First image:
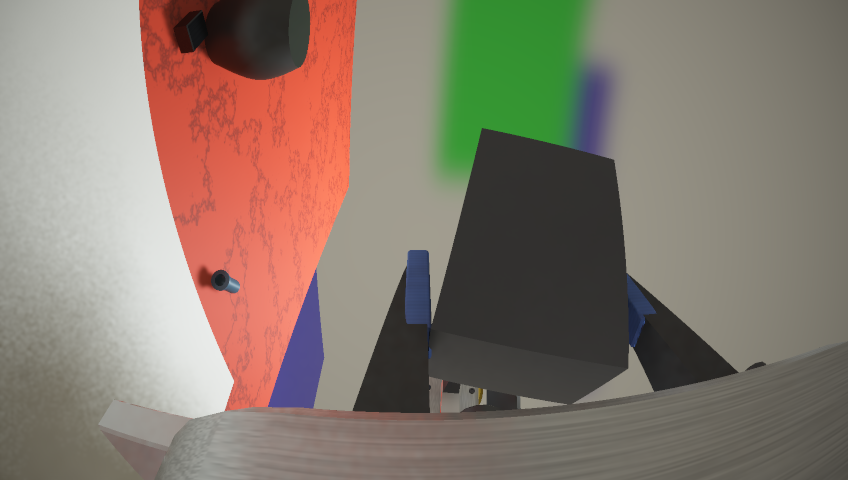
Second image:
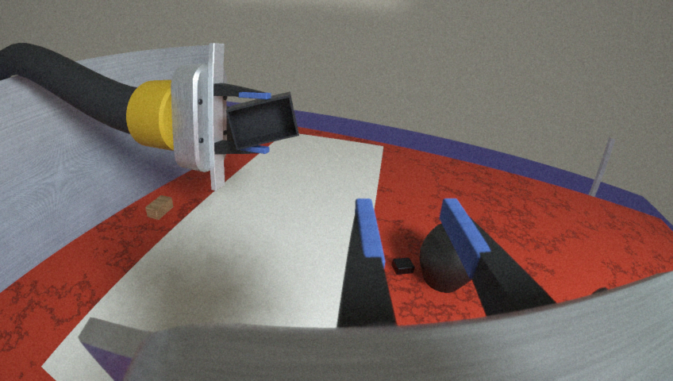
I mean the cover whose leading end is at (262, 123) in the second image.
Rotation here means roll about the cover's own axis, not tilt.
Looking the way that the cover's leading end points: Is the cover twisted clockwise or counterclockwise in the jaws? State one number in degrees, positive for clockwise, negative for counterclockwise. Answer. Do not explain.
15
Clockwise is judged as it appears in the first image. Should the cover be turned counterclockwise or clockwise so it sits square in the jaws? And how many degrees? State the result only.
counterclockwise, 15°
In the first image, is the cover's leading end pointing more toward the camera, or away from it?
away
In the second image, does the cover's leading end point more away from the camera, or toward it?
toward
